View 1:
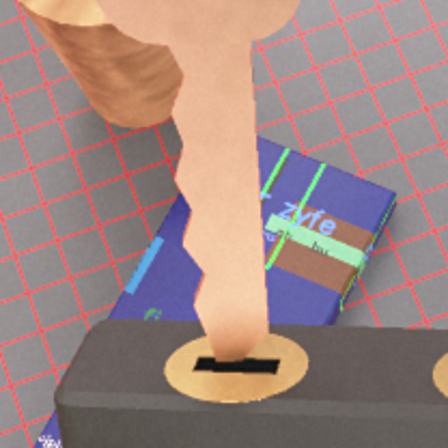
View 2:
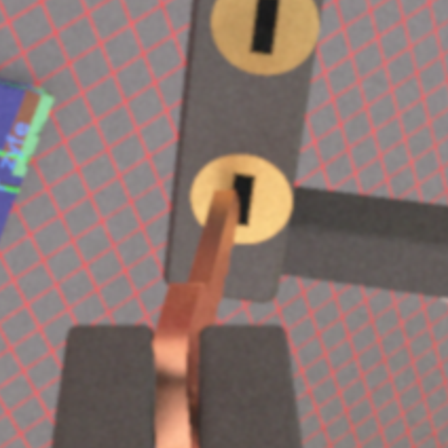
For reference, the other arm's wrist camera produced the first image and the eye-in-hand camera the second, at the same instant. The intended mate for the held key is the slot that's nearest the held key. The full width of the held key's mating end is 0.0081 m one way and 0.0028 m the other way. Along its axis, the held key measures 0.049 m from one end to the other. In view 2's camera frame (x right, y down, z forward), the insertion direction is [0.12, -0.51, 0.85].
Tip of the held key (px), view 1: (229, 355)
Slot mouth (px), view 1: (236, 365)
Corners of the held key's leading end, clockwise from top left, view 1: (217, 349), (241, 348), (241, 361), (216, 362)
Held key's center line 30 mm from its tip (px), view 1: (205, 52)
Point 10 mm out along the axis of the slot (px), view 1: (229, 273)
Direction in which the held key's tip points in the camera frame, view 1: [0.01, 0.85, 0.53]
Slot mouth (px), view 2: (241, 199)
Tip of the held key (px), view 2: (228, 205)
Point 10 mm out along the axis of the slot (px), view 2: (234, 235)
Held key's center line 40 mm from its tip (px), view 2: (184, 370)
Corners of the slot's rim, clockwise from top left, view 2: (234, 172), (255, 175), (248, 226), (227, 223)
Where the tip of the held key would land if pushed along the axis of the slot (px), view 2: (228, 204)
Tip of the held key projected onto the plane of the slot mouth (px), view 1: (229, 356)
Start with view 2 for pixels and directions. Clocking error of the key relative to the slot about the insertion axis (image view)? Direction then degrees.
CCW 9 deg
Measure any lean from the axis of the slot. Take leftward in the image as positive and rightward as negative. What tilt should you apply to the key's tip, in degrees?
2°
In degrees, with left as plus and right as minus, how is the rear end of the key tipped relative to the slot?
+2°
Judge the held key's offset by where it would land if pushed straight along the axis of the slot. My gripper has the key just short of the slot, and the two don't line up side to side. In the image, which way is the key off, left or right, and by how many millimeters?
Left, 1.6 mm
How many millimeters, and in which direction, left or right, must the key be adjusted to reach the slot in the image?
1.6 mm, right
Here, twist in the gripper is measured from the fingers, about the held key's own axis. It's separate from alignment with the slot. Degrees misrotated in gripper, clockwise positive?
-4°
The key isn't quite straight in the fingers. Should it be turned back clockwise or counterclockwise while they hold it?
It should be turned back clockwise, 4 degrees.
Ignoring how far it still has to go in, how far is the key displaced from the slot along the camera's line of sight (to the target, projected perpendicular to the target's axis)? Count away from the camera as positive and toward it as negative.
+1.1 mm
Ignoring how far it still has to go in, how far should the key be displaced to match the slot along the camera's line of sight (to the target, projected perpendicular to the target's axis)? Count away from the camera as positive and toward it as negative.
-1.1 mm
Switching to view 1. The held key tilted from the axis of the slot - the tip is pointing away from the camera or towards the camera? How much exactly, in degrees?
Towards, 2°
